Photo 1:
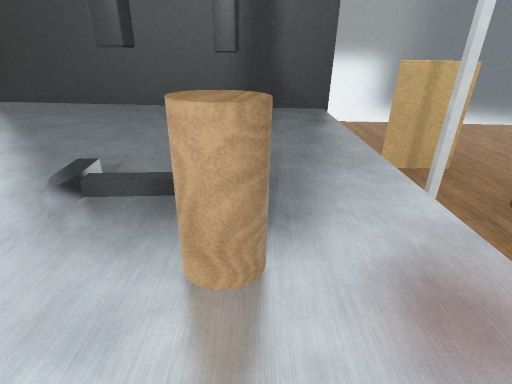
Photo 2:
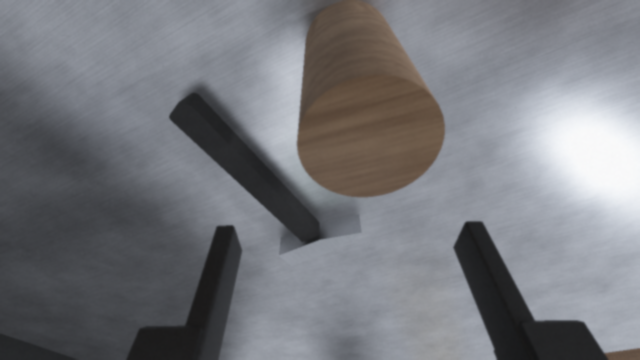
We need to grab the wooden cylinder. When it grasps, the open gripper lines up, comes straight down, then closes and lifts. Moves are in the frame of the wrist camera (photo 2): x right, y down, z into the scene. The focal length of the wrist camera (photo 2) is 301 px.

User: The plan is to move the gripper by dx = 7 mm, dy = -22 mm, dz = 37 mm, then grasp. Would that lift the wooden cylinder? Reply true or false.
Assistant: false

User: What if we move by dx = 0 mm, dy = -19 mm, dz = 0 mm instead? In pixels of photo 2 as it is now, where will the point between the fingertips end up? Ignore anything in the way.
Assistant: [348, 187]

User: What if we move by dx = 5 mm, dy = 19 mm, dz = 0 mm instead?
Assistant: [360, 283]
